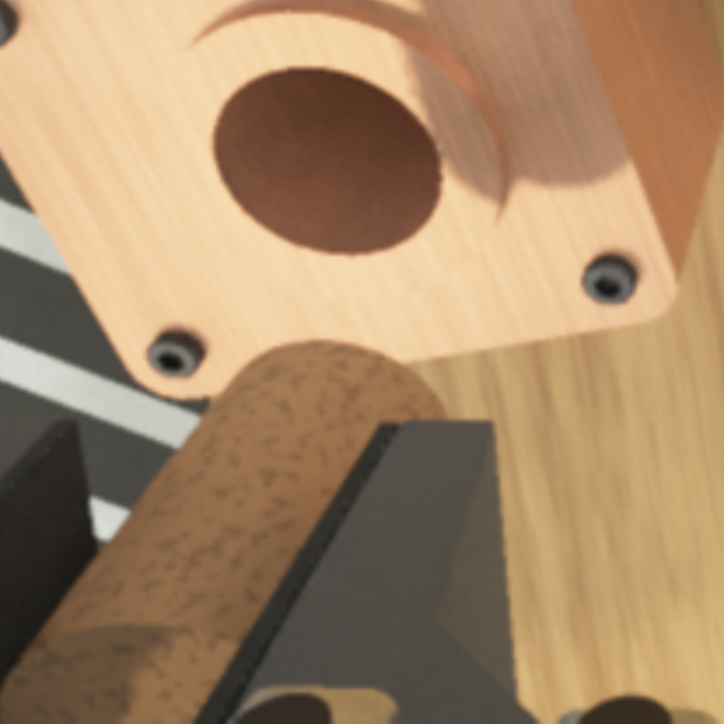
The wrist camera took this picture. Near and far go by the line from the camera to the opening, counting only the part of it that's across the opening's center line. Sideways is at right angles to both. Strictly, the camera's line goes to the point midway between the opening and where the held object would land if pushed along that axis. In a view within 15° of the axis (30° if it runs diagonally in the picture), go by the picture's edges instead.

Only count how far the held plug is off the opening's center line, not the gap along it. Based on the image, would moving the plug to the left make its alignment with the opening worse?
No

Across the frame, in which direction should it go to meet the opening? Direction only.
left

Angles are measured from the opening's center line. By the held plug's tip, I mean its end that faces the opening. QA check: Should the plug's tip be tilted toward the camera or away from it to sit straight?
The tip should be tilted 2° toward the camera.

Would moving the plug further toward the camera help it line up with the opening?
Yes

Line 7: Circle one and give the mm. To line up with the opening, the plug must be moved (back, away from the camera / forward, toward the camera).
Forward, toward the camera, 3.6 mm
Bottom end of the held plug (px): (338, 431)
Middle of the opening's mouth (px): (328, 164)
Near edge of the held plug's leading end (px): (387, 355)
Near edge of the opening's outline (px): (375, 83)
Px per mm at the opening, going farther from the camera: 9.6
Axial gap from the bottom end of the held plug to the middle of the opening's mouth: 20.2 mm
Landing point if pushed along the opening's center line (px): (433, 253)
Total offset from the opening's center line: 11.8 mm
